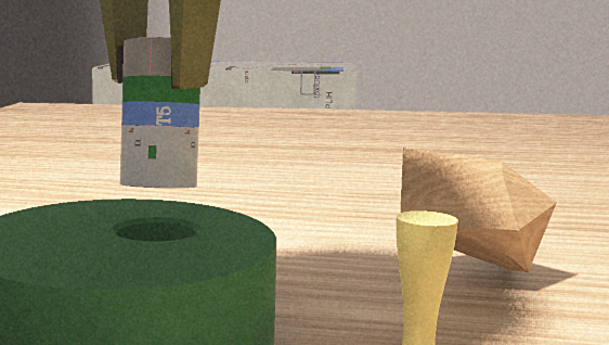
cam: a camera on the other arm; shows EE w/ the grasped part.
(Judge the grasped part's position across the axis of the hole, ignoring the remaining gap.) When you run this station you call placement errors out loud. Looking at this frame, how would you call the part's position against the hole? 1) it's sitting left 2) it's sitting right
2

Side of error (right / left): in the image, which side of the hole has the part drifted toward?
Right

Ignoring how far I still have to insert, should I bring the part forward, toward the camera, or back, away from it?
I should bring it forward.

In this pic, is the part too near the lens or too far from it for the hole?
Too far

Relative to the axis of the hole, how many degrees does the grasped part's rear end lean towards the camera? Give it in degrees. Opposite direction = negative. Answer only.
-9.2

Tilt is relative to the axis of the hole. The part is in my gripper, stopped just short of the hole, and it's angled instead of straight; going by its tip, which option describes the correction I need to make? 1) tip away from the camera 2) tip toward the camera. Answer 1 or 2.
1

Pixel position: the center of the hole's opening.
[156, 228]

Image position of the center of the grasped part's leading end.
[158, 185]

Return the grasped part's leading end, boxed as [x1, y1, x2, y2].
[119, 183, 196, 188]

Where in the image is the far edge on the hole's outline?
[156, 218]

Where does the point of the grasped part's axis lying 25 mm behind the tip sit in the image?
[160, 127]

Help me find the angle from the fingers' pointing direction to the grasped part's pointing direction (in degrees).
9.4

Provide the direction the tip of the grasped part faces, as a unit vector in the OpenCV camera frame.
[-0.03, 1.00, 0.04]

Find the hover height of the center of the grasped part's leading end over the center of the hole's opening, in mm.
17.6

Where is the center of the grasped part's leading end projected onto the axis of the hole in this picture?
[155, 188]

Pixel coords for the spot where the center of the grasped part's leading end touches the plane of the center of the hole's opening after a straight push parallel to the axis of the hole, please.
[158, 225]

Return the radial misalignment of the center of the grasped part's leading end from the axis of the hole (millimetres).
4.6
